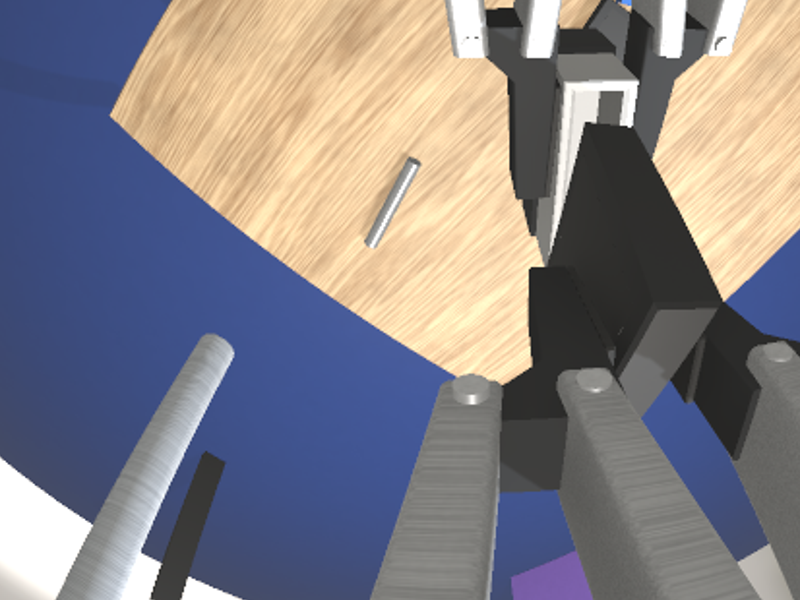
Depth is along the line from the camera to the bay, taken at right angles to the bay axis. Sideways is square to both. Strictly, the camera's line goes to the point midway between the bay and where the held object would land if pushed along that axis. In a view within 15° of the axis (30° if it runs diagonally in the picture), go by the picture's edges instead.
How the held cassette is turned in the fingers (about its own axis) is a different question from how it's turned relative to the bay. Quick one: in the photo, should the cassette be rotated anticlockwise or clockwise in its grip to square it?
It should be rotated anticlockwise in its grip.
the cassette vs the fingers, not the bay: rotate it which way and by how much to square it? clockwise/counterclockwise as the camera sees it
counterclockwise, 7°
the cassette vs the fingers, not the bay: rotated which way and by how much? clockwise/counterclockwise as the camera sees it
clockwise, 7°
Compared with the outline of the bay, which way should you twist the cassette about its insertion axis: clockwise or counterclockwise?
Twist it counterclockwise.
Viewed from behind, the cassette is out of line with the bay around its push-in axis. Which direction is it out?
Clockwise
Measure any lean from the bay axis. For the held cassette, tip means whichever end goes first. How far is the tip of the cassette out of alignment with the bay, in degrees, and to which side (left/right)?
4 degrees, right
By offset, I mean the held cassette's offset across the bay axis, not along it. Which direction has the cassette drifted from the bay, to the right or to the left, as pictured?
It has drifted to the left.
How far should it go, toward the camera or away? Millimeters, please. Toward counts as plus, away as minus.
+1.0 mm
